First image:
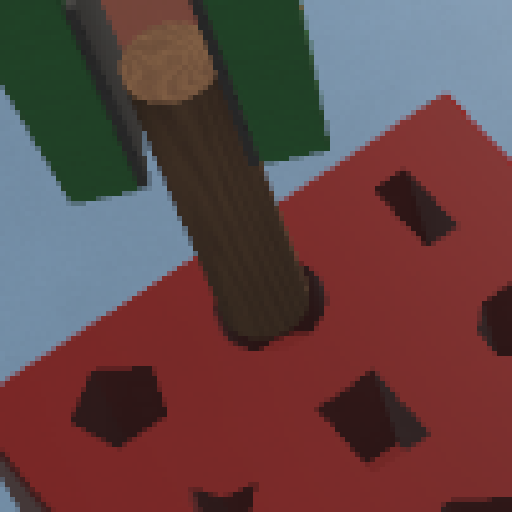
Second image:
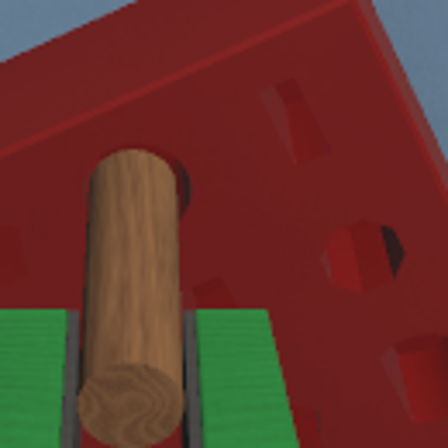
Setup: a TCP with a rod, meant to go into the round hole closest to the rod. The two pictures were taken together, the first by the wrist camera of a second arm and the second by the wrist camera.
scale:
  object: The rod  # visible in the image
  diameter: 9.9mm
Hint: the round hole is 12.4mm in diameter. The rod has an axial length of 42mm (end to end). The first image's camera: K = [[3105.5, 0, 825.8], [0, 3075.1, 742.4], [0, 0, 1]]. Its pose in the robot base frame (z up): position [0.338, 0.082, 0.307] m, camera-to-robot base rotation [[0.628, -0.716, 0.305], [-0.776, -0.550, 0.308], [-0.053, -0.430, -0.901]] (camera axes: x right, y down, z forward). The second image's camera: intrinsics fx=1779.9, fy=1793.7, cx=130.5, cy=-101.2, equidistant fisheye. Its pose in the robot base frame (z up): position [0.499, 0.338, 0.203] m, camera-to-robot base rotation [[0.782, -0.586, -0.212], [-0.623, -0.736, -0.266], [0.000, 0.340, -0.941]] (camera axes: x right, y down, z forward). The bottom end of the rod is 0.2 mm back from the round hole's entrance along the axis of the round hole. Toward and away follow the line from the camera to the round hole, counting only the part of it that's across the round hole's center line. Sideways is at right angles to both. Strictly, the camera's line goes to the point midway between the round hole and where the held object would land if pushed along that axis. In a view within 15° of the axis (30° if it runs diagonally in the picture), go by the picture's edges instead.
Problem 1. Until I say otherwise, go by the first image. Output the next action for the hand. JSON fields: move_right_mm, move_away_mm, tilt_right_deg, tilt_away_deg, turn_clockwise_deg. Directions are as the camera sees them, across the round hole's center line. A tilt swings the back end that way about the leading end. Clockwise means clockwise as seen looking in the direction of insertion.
{"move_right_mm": 0.4, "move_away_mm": -0.6, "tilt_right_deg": 0, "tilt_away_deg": 0, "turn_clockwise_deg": 0}
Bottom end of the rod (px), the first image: (264, 300)
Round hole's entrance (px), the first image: (270, 304)
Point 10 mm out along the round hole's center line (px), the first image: (249, 252)
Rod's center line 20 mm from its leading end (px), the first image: (222, 193)
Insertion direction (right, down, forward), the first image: [0.05, 0.43, 0.90]
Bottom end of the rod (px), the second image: (132, 188)
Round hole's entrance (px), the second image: (136, 191)
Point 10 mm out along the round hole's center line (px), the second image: (137, 236)
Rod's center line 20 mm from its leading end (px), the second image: (131, 282)
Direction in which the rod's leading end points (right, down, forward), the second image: [0.01, -0.34, 0.94]
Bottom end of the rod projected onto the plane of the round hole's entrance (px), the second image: (132, 187)
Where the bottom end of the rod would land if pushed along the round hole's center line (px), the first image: (265, 301)
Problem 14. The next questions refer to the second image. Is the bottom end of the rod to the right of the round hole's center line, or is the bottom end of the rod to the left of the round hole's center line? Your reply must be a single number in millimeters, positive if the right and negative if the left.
-0.5
